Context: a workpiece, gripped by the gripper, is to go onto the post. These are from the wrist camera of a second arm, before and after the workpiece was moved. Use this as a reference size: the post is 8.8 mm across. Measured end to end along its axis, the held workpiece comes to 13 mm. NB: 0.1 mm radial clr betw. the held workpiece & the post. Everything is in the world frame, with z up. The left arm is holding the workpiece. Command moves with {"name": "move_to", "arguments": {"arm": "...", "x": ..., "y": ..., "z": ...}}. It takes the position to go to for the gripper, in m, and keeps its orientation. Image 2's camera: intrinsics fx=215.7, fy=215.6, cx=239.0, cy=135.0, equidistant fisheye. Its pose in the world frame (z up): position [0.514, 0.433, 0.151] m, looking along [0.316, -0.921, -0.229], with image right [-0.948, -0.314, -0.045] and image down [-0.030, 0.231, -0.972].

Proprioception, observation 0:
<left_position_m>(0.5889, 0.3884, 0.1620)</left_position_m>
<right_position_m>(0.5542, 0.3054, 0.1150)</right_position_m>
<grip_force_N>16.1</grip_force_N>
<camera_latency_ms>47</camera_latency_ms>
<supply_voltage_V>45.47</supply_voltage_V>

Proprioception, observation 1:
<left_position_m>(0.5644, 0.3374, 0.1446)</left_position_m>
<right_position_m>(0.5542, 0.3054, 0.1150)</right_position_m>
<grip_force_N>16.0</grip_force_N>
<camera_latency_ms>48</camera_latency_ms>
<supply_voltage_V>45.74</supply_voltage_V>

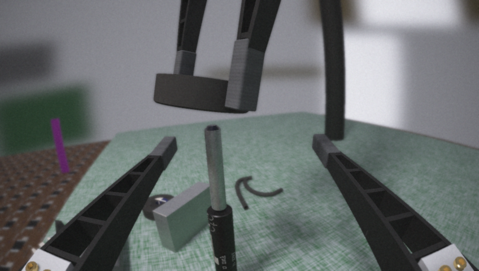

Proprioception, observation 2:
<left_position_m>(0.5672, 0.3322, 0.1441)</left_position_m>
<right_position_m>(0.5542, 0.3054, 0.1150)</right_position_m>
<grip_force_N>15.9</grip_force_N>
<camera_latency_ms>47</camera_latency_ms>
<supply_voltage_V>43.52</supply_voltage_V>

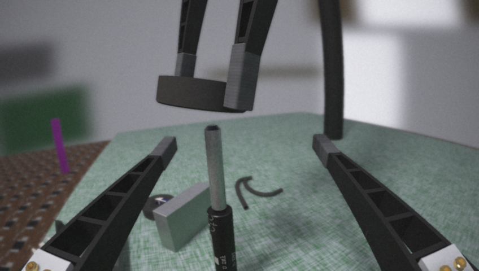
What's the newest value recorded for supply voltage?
43.52 V
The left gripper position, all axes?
(0.5672, 0.3322, 0.1441)
